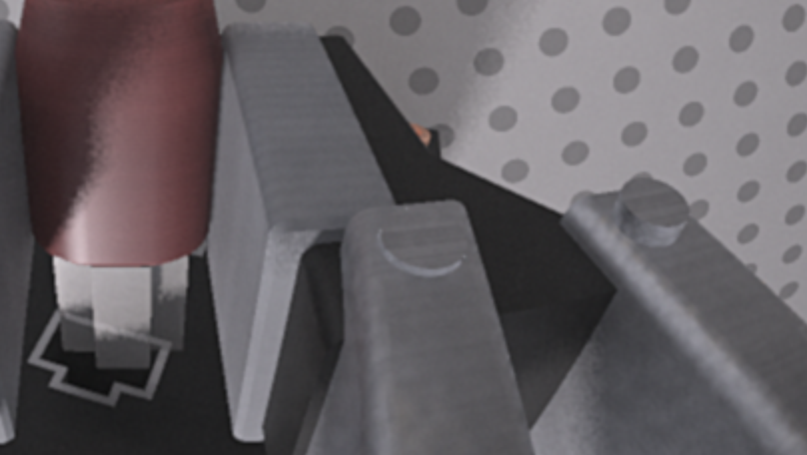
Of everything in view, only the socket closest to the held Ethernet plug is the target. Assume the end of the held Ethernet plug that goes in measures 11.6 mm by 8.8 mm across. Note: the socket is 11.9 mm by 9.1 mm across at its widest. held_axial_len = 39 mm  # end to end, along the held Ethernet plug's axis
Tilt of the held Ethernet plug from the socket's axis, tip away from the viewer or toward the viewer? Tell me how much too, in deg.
away, 2°

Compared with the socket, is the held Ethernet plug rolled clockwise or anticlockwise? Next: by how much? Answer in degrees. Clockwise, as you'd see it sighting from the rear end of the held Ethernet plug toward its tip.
anticlockwise, 18°

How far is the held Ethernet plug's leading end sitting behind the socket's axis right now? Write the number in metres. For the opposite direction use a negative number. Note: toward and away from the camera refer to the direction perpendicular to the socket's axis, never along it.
-0.0021

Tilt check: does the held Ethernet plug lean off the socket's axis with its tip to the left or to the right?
right

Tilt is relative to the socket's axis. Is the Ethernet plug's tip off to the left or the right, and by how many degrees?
The right, 4°

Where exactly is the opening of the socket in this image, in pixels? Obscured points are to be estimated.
(101, 353)

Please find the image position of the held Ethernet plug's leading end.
(122, 327)

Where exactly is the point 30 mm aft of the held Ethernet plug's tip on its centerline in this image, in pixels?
(119, 80)

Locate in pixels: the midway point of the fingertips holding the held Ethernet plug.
(119, 140)

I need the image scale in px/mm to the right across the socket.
9.2

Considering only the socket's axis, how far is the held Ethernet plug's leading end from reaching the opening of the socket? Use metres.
0.0072 m

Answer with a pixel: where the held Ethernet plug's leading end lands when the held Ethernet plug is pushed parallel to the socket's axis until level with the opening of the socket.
(118, 369)

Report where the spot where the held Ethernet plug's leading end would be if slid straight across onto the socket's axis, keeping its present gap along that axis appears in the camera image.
(104, 311)
